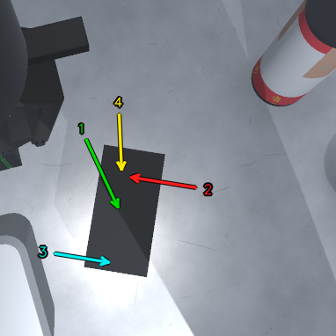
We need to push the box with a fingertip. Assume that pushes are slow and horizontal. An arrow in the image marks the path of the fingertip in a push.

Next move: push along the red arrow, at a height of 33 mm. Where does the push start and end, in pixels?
From [195, 187] to [131, 177]

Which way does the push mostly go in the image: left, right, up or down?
left

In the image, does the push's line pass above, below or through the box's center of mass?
Above it

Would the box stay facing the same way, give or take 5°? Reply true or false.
false
